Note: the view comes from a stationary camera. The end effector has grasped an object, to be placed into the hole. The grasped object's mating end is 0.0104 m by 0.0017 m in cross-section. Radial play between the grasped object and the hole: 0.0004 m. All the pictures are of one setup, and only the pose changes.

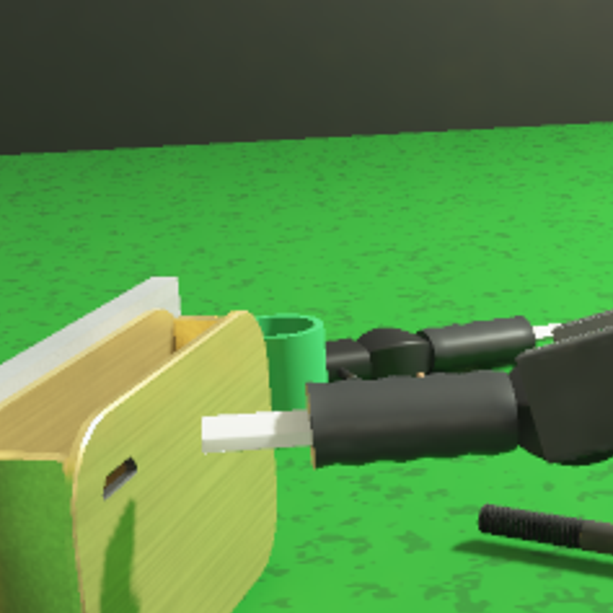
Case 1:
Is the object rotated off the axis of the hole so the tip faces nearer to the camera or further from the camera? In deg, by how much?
19° nearer
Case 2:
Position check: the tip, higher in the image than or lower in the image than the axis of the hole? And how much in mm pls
6.5 mm higher
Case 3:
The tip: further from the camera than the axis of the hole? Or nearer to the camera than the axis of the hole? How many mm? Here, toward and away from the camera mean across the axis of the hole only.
4.1 mm further
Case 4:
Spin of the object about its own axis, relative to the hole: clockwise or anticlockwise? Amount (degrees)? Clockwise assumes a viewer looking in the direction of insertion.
6° anticlockwise
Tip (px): (201, 433)
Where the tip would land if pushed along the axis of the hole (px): (133, 430)

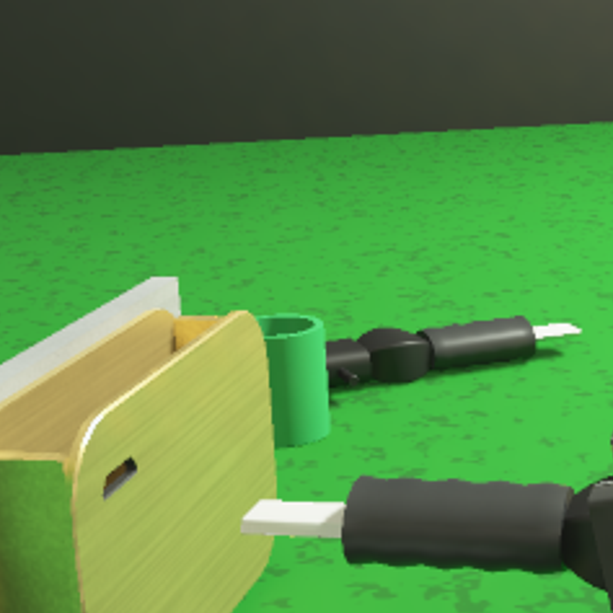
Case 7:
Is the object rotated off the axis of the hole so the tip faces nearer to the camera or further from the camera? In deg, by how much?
0°
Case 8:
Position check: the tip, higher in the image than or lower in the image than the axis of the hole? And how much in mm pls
4.6 mm lower
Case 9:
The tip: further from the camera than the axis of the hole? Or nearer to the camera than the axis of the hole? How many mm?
1.6 mm further
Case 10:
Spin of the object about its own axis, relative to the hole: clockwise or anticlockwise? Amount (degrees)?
2° clockwise
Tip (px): (251, 515)
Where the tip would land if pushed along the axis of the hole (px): (122, 509)

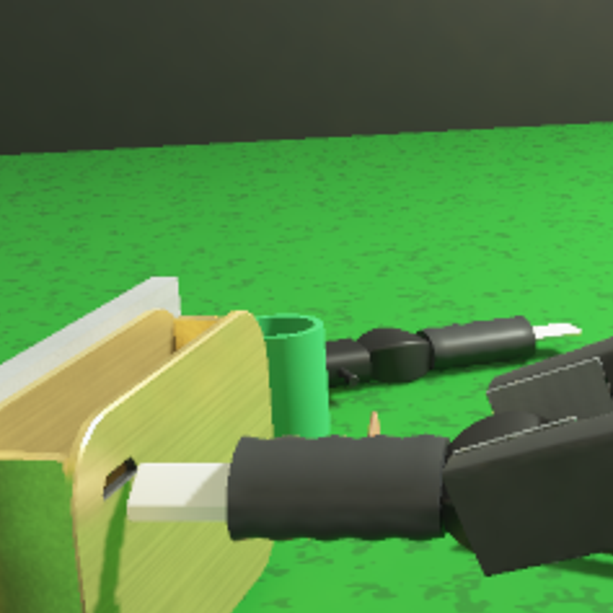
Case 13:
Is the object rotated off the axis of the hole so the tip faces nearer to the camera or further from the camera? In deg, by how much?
3° nearer
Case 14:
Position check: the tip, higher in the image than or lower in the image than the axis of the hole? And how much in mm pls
1.6 mm lower
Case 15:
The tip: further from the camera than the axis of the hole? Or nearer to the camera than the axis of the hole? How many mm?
0.6 mm further
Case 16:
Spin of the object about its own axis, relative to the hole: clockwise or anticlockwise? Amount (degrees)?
28° anticlockwise
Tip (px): (134, 488)
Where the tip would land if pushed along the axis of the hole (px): (120, 488)

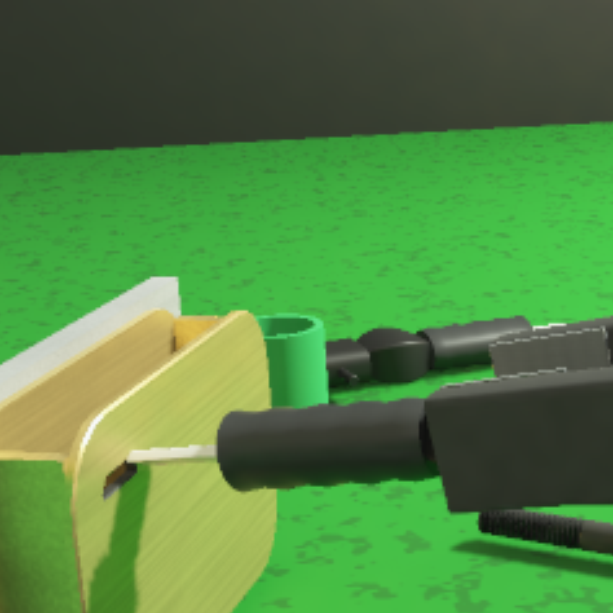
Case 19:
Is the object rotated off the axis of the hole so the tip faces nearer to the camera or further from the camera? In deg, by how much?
4° further
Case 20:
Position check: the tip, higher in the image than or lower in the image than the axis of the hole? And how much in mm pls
2.7 mm higher
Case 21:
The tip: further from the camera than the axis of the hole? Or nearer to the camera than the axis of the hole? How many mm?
6.6 mm further
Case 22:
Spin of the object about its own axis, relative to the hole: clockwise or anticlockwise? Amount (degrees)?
22° clockwise
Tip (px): (142, 458)
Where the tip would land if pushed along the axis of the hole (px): (139, 457)

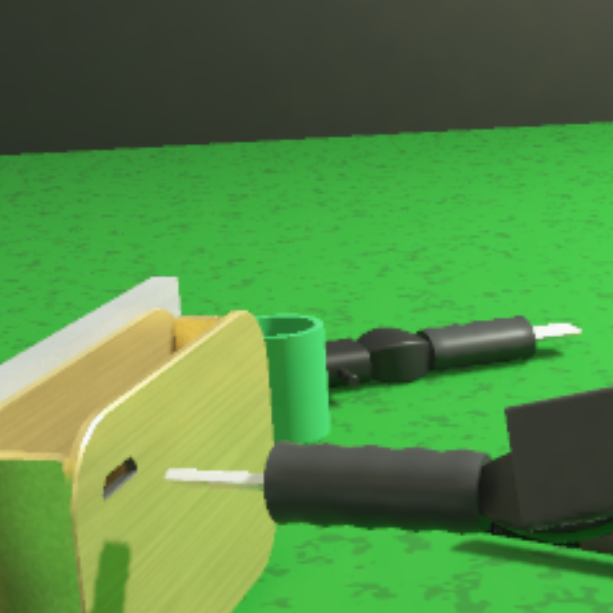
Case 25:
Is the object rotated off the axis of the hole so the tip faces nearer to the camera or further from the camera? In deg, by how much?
1° nearer
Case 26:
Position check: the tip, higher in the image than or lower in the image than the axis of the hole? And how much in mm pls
0.2 mm higher
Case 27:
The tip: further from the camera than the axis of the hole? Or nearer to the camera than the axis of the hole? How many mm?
2.6 mm further
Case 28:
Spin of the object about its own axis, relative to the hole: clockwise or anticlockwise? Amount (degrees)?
26° clockwise
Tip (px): (177, 477)
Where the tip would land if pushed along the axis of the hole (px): (127, 475)

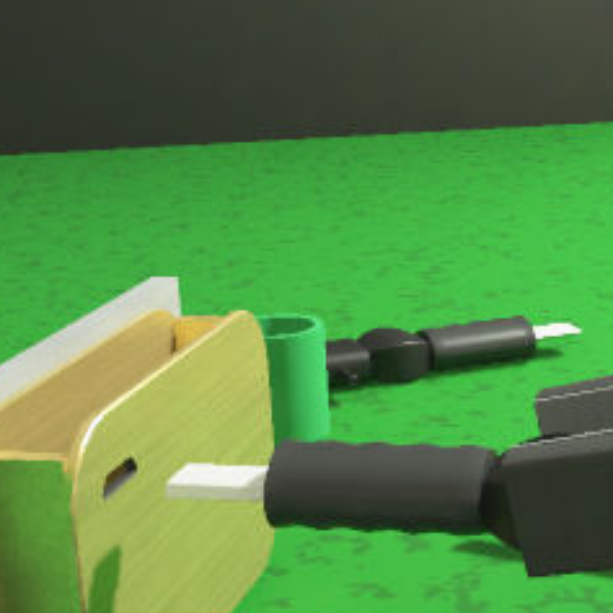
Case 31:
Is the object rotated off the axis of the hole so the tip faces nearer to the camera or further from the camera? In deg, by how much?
0°
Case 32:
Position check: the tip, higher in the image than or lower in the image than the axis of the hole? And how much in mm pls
0.0 mm
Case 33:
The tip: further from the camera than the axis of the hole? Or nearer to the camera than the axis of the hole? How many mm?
0.0 mm
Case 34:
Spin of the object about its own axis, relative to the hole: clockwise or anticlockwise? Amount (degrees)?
0°
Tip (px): (177, 478)
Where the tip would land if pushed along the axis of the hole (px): (119, 476)

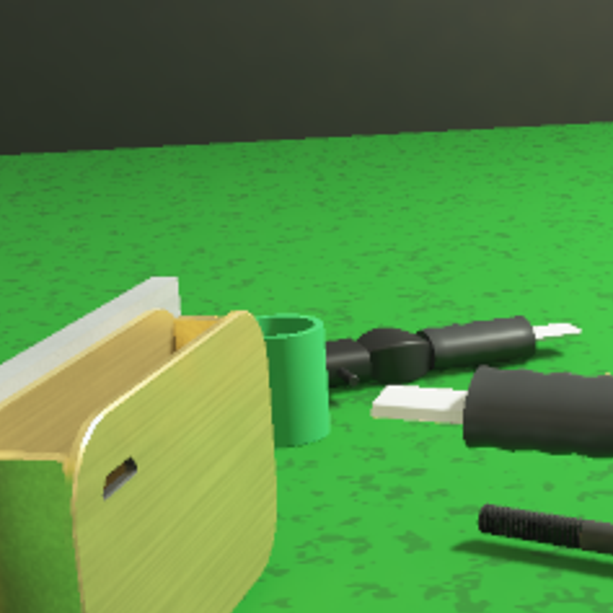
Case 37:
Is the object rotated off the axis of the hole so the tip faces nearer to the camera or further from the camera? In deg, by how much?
3° further
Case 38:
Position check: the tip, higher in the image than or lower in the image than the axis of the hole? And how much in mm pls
12.5 mm higher
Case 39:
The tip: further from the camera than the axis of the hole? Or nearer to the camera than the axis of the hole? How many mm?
26.8 mm further
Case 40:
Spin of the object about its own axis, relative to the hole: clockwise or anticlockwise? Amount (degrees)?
5° anticlockwise
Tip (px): (380, 399)
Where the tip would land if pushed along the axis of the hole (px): (193, 393)

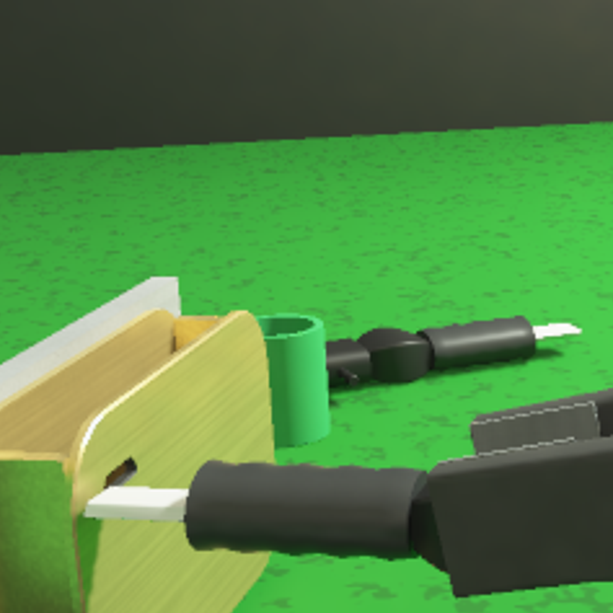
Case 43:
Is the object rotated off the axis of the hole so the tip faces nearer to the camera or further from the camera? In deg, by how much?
0°
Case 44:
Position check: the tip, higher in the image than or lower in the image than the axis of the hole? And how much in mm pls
3.4 mm lower
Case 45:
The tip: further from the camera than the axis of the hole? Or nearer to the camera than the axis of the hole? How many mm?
9.2 mm nearer
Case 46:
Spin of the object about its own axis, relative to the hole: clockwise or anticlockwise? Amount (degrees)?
5° clockwise
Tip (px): (99, 500)
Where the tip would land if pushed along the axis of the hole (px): (90, 500)
